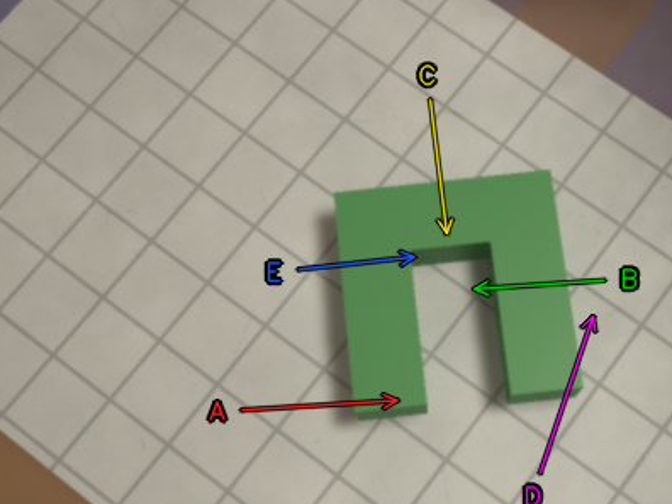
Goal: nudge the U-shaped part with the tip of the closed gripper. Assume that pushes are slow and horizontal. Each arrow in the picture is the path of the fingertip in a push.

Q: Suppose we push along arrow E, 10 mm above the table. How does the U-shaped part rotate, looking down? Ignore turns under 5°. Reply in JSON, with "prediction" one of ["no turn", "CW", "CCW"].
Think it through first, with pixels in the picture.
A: The push goes from (298, 269) to (414, 256).
In the picture, it goes mostly right.
The center of mass is at (453, 283).
The push's line passes above the center of mass.
Pushing right, above the center of mass, turns it clockwise.
Answer: {"prediction": "CW"}
